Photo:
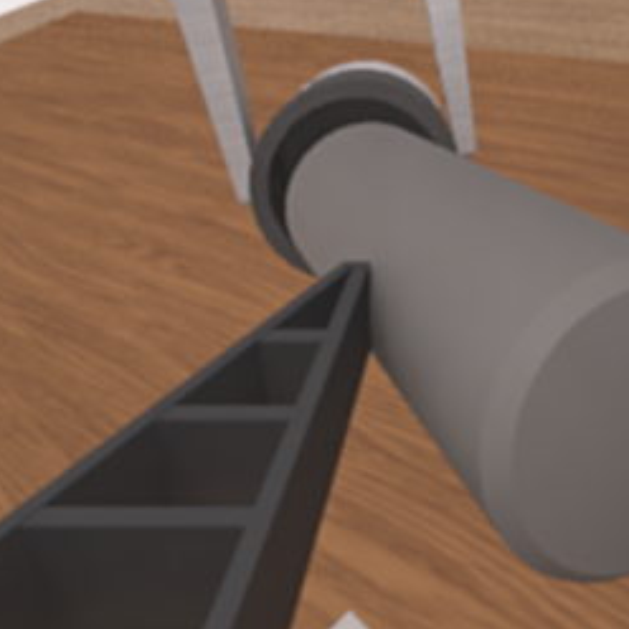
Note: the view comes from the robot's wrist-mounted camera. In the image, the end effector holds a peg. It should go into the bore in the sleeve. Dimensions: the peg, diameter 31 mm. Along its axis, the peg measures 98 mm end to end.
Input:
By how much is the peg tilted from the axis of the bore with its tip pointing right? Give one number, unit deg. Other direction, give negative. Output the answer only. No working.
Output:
-17

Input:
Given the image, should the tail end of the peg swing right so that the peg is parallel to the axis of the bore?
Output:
no

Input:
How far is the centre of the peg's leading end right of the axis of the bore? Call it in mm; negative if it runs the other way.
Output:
1.8

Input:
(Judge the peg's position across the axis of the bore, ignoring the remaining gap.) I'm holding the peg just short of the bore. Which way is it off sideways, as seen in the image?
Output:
Right.

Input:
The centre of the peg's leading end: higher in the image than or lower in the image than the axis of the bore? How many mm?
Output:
1.6 mm lower

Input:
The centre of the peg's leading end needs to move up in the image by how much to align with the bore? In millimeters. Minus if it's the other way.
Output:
1.6
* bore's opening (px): [357, 183]
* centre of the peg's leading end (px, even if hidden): [365, 199]
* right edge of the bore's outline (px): [444, 179]
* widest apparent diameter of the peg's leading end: 140 px
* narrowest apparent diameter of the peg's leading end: 128 px
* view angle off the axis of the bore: 12°
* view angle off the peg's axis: 20°

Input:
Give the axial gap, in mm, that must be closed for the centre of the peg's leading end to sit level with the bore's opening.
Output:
Hard to tell when looking along the axis: roughly 6 to 24 mm. A side view would settle it.
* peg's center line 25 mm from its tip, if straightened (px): [360, 234]
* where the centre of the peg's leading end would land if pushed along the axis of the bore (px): [366, 190]
